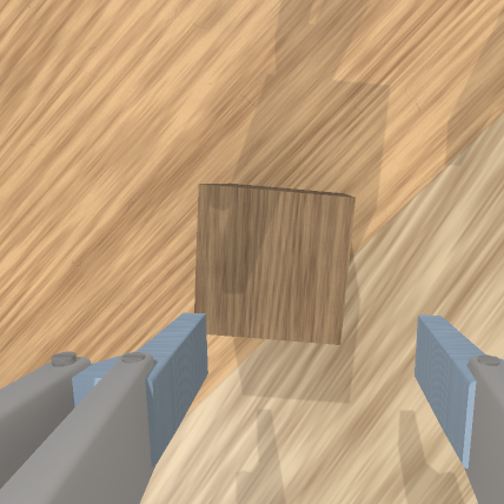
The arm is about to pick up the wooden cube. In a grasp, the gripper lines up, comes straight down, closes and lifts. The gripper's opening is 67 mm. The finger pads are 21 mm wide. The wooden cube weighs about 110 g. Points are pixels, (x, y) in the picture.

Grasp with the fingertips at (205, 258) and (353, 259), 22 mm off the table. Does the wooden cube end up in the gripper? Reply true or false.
true
